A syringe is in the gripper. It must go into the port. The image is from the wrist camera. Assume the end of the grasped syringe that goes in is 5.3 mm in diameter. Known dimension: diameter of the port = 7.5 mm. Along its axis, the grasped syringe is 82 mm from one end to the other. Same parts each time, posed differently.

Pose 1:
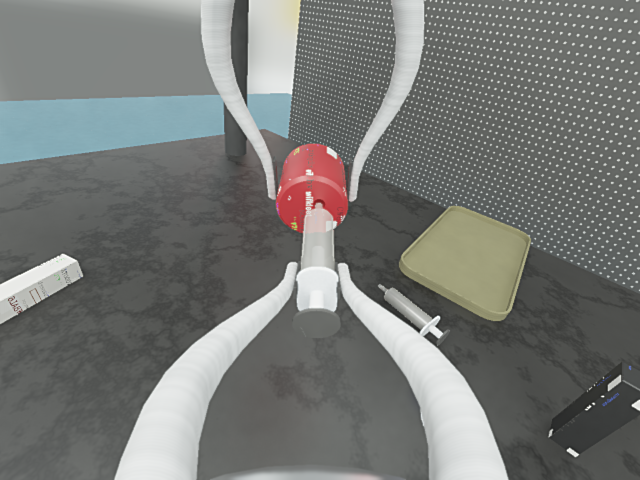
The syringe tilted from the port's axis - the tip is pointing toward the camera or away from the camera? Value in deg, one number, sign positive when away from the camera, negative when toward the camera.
0
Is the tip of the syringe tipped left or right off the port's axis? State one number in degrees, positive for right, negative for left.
0
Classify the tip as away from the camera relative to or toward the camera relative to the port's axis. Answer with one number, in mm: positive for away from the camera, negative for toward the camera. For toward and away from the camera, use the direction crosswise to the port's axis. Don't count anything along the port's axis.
0.0
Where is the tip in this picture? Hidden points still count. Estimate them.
(319, 205)
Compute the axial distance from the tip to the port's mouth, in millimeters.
1.6

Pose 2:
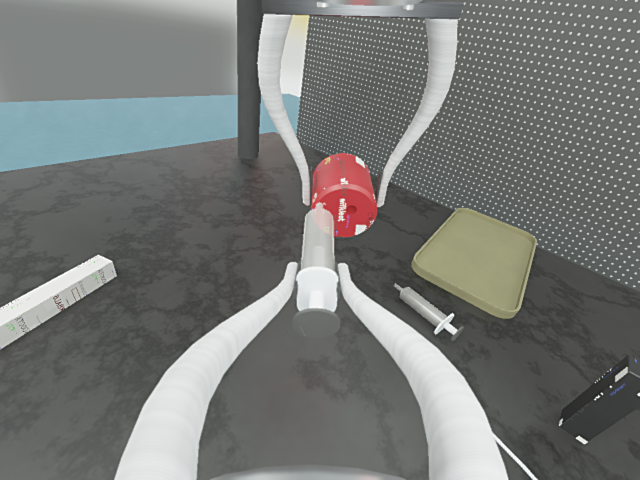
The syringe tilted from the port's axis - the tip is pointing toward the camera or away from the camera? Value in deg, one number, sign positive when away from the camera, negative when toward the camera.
0
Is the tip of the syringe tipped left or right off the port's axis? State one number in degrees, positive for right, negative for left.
0
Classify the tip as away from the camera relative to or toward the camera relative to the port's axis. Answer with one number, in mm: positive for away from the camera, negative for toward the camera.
-14.0
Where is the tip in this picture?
(319, 205)
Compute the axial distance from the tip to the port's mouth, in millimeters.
13.3

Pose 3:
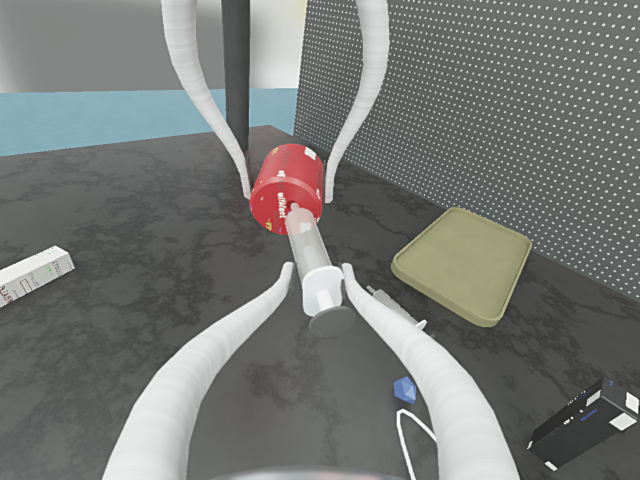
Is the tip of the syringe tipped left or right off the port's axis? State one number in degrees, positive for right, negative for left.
-17
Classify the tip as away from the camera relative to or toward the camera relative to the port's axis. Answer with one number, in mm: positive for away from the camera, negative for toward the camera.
-1.3
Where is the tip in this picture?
(294, 205)
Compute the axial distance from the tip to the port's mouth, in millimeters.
1.3

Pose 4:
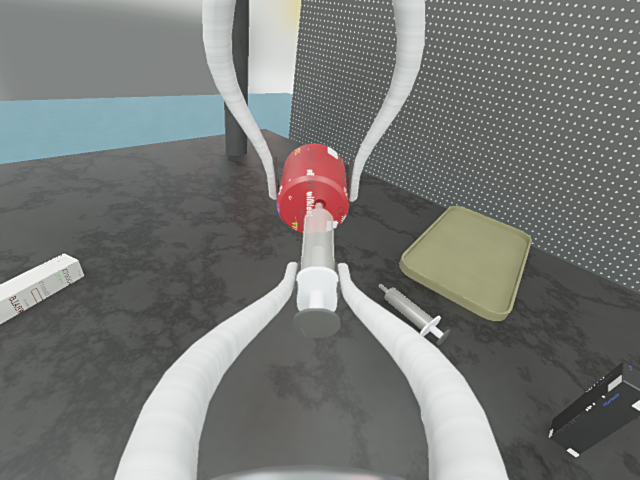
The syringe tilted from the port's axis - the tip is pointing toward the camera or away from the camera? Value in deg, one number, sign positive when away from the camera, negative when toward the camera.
0
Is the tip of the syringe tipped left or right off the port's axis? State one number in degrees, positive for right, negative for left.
0
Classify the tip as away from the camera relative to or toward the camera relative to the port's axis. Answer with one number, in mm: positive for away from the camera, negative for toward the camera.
-0.1
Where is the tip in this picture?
(319, 205)
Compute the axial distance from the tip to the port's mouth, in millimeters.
1.8

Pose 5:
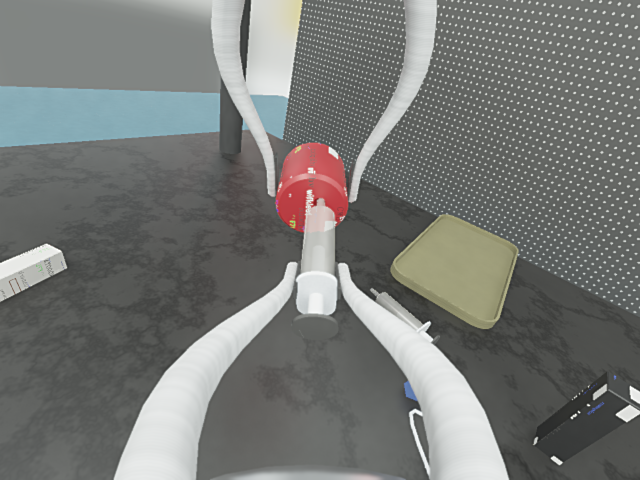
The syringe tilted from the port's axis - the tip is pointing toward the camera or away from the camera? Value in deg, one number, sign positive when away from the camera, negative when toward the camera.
-5
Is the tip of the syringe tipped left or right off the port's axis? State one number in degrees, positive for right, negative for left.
1
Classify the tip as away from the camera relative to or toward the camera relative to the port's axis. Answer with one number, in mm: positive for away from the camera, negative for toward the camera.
-2.1
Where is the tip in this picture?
(321, 201)
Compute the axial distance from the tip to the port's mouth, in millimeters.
1.1

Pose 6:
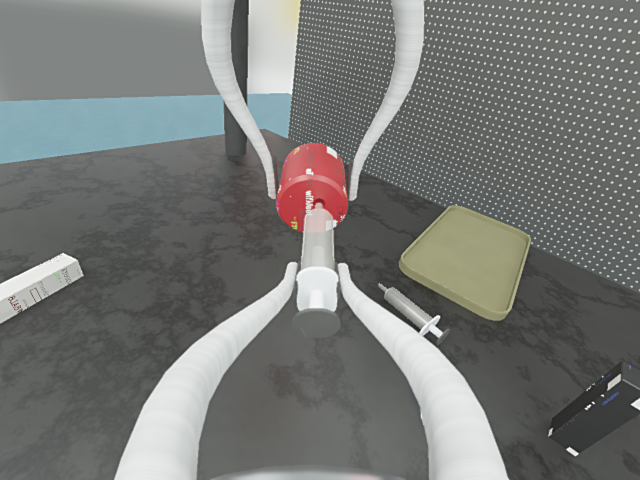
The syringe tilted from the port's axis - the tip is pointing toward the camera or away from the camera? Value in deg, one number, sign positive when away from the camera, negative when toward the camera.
0
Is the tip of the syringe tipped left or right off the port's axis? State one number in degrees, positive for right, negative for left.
0
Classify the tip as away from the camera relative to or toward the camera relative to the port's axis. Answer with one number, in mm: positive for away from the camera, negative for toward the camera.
0.2
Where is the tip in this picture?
(319, 205)
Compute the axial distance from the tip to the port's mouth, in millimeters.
2.1

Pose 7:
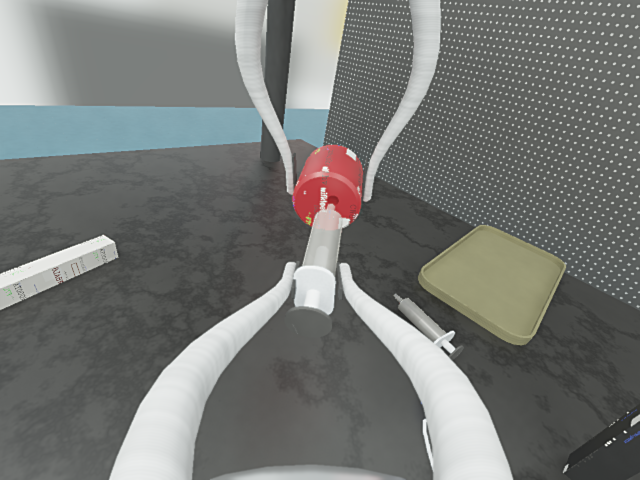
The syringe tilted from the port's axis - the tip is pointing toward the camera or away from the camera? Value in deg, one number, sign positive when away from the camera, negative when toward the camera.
-2
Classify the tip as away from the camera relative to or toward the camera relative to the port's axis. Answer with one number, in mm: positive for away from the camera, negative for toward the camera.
-1.4
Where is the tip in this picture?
(331, 206)
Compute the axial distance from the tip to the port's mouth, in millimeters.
9.7

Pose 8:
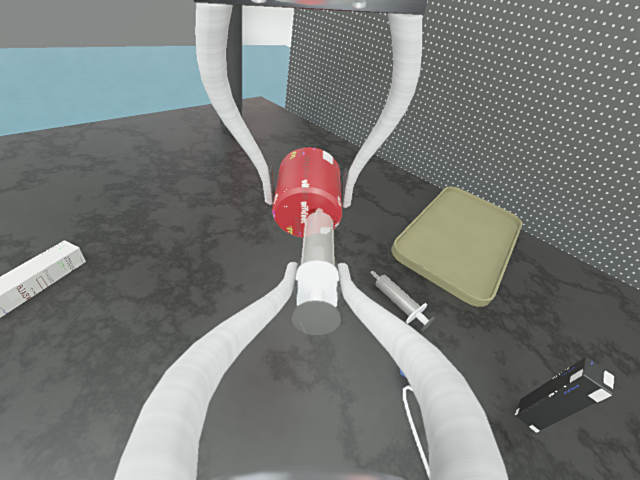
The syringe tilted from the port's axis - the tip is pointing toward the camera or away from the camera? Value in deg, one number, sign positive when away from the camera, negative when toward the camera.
12
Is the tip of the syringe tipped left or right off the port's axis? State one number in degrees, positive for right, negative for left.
0
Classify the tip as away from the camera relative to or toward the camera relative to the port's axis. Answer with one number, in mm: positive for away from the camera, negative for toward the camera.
-4.0
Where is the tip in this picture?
(319, 211)
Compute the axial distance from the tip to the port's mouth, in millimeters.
3.1
